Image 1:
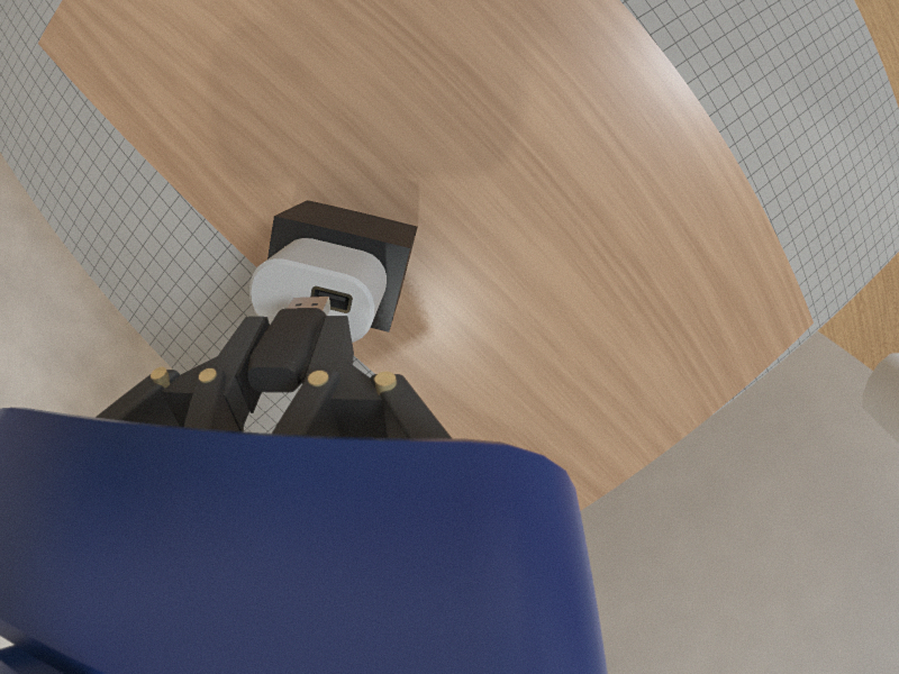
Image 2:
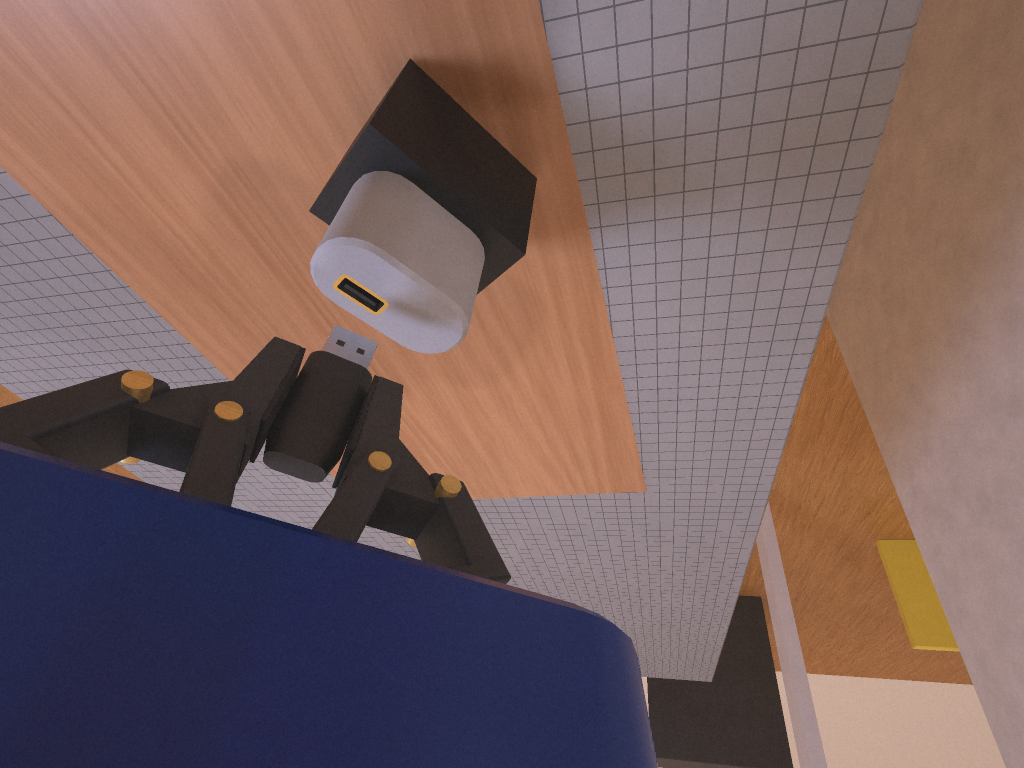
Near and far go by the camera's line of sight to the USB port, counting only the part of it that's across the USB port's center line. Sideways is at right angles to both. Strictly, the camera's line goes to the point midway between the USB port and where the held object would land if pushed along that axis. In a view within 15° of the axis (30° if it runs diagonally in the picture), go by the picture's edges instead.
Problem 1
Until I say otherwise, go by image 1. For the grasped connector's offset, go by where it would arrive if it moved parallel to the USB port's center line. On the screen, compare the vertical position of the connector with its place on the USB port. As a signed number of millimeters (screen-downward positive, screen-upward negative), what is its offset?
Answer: -3.4 mm
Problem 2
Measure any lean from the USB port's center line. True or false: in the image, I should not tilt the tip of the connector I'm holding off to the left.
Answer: True
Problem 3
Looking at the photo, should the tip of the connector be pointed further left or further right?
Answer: It should be pointed further right.
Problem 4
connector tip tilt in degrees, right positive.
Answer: -2
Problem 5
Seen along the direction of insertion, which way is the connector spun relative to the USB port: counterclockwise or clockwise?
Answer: It's spun counterclockwise.
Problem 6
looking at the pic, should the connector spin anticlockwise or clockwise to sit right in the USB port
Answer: clockwise
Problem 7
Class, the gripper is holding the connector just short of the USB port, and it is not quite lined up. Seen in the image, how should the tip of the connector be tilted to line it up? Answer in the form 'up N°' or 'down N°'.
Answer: down 6°
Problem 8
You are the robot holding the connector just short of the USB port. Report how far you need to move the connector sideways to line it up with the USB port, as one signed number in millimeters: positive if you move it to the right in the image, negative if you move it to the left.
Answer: +2.9 mm
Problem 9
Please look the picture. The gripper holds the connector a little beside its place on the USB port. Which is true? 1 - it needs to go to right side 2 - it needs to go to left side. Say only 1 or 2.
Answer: 1
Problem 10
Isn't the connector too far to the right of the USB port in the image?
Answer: No
